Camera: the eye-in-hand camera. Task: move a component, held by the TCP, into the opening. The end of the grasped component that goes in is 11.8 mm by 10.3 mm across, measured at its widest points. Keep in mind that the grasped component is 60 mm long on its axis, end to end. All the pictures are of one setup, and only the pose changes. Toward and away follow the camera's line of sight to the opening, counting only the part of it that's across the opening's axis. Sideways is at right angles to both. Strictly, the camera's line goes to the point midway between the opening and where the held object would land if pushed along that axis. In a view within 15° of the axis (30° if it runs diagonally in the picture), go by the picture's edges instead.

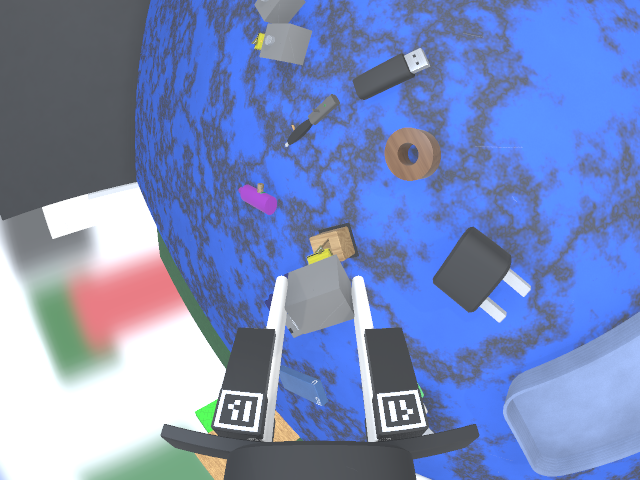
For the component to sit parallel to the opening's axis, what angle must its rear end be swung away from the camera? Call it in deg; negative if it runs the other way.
20
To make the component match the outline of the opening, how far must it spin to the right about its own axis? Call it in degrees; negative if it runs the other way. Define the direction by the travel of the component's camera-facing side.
1

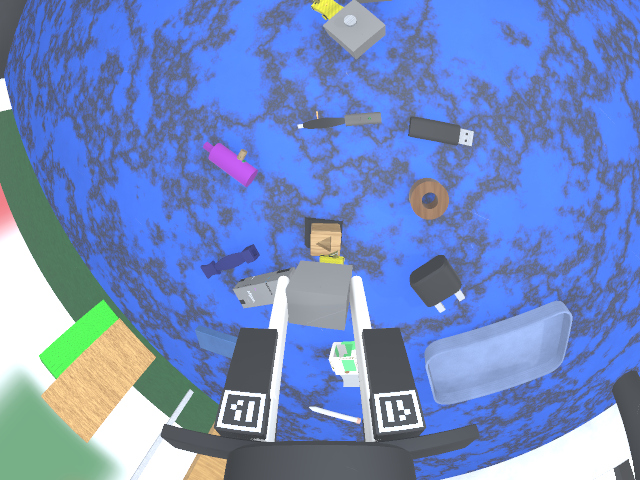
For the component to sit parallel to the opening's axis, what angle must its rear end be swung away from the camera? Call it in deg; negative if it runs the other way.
1
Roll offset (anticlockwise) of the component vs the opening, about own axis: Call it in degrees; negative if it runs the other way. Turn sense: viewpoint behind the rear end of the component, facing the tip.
2
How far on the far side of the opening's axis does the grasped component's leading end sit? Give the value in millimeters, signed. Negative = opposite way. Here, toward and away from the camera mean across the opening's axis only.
-4.2

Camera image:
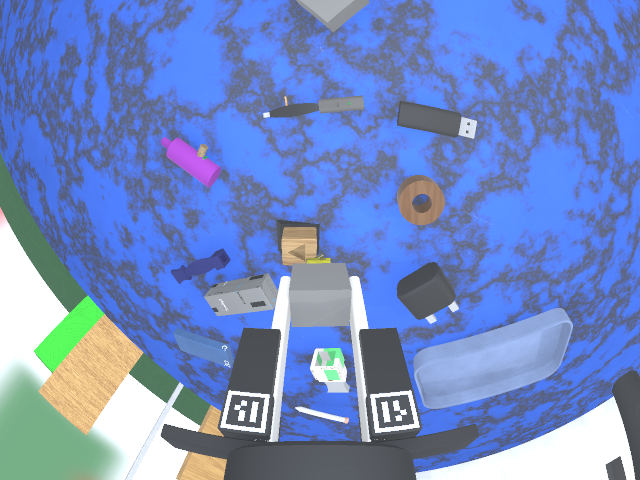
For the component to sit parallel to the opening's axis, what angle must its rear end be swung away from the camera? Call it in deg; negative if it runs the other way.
9
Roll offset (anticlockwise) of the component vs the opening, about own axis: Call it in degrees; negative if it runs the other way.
2
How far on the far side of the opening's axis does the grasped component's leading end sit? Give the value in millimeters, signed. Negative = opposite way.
5.5

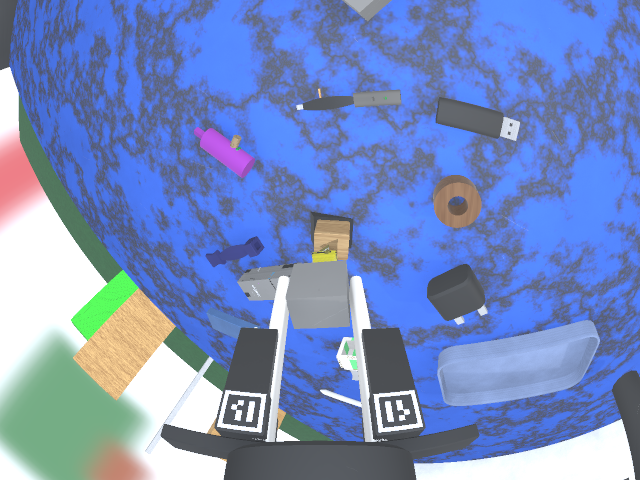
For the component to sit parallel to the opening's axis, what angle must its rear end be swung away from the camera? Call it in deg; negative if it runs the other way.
5
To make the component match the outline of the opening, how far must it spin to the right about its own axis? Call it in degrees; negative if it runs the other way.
8
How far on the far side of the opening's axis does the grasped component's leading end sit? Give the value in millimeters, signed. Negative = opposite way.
2.7

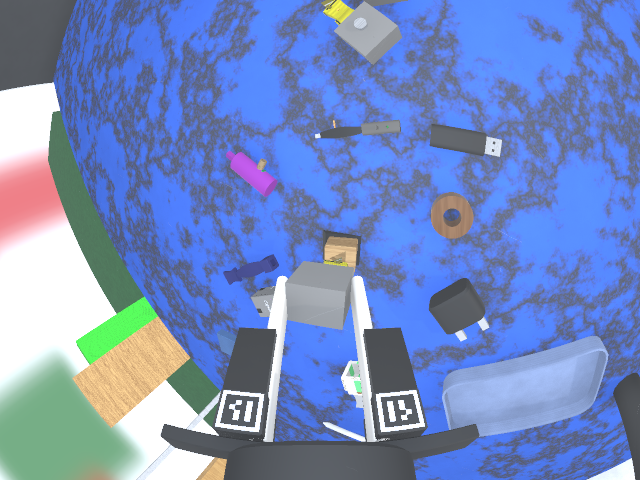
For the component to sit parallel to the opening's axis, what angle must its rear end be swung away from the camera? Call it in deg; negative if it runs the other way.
4
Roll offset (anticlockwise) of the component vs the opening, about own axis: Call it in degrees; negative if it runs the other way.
0
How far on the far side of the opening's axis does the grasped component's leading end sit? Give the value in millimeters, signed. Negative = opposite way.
-4.9

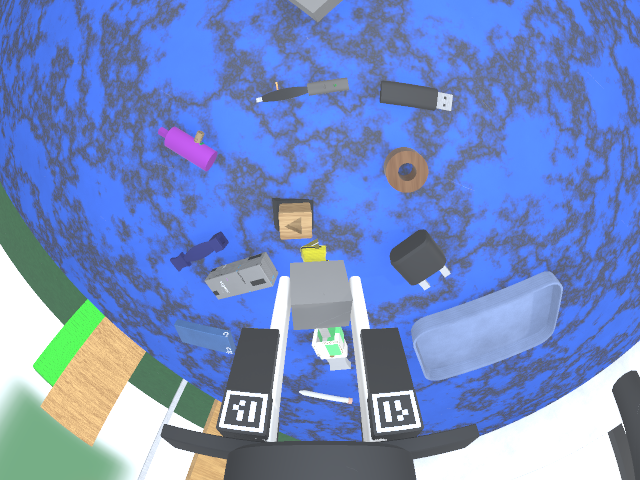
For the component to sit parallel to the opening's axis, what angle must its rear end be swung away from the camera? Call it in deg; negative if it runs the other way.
-8
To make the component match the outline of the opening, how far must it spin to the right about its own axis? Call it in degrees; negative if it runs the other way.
0
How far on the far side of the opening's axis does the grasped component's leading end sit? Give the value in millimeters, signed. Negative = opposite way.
5.2

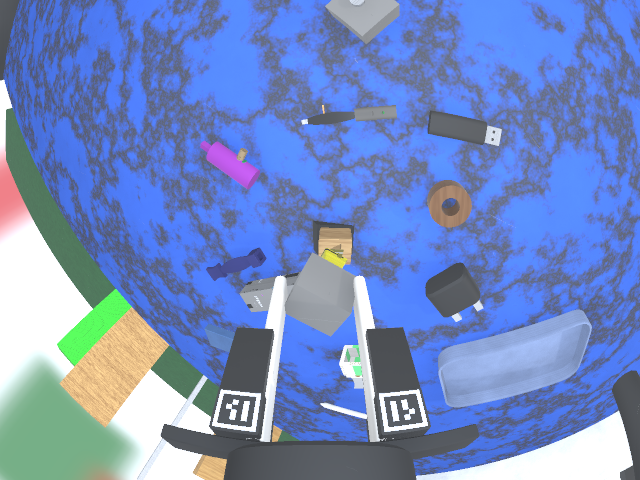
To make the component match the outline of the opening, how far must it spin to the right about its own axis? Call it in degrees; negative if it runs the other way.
-26
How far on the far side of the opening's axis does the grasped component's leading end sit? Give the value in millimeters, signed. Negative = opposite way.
-6.3

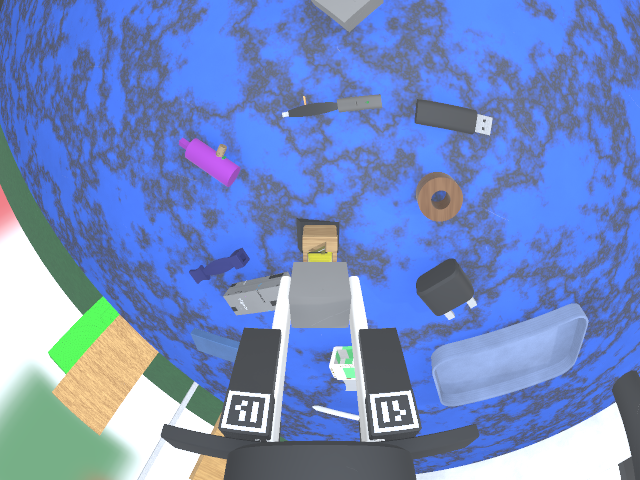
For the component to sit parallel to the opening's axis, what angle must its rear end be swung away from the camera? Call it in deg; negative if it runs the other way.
0
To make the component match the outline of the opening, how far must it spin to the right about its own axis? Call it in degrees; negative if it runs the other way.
0
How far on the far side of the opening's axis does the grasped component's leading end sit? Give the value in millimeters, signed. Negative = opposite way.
0.0
